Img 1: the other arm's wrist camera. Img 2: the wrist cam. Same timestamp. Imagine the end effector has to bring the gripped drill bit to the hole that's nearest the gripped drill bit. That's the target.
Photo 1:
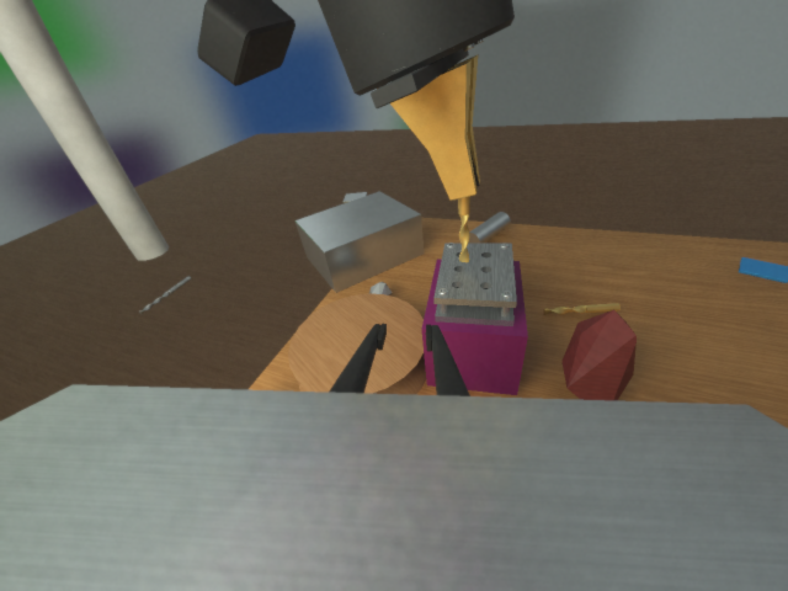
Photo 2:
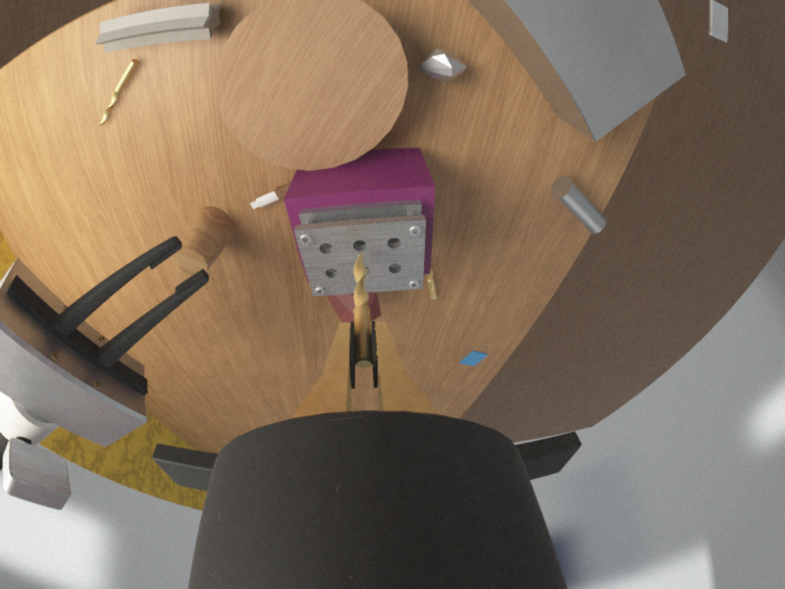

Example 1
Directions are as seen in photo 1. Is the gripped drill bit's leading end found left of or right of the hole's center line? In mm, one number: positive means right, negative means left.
3.3
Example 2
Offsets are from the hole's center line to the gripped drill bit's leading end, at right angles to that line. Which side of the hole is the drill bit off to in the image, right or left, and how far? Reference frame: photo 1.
Right, 3.3 mm
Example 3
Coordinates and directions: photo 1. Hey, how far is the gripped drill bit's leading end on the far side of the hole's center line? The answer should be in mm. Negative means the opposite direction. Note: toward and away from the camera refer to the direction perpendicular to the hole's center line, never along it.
-0.2
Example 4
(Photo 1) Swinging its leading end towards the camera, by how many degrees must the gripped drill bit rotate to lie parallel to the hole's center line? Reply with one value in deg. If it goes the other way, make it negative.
-1
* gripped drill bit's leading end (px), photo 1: (464, 261)
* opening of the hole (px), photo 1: (459, 268)
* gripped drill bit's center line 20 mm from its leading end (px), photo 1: (464, 235)
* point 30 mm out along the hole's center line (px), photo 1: (459, 231)
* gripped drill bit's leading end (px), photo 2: (360, 258)
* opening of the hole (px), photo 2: (359, 245)
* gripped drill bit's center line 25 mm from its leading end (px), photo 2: (361, 292)
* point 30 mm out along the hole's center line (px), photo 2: (359, 285)
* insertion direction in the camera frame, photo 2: [-0.07, -0.73, 0.68]
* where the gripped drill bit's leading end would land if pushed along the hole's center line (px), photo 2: (360, 250)
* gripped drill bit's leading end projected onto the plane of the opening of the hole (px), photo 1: (464, 268)
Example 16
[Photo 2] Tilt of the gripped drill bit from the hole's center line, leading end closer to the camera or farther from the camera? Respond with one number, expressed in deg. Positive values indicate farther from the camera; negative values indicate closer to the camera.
1
